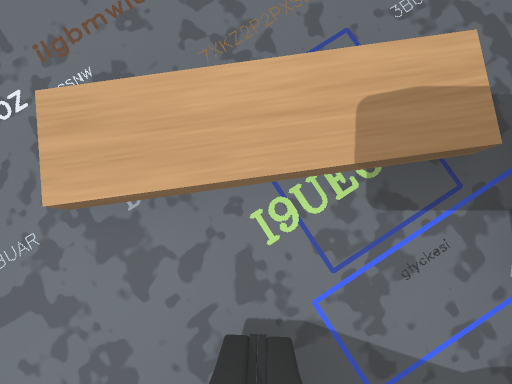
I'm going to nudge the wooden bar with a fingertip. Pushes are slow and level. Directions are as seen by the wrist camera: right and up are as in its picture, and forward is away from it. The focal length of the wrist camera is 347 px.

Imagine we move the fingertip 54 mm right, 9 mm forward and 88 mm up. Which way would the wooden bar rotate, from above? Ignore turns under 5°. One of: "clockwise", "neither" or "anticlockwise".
anticlockwise

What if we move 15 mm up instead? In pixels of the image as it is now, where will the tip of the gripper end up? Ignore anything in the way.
(257, 295)

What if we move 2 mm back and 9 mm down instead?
(257, 383)
